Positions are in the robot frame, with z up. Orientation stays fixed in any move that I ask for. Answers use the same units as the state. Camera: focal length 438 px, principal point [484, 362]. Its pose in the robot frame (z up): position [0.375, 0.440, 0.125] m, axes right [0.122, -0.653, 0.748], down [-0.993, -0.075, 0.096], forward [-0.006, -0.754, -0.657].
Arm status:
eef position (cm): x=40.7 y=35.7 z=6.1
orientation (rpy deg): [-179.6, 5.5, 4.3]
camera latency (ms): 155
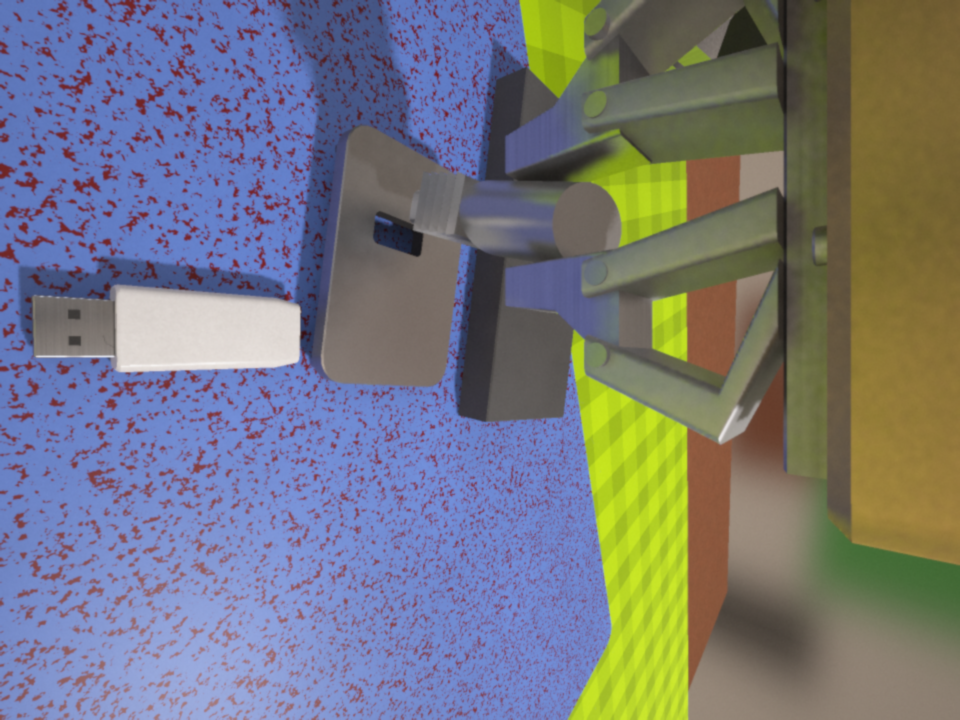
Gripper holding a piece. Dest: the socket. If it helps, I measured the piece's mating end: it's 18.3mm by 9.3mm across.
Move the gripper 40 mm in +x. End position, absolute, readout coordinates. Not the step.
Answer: x=44.7 y=35.7 z=6.1
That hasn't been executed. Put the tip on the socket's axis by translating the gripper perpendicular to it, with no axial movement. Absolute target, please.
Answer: x=40.1 y=35.9 z=6.1
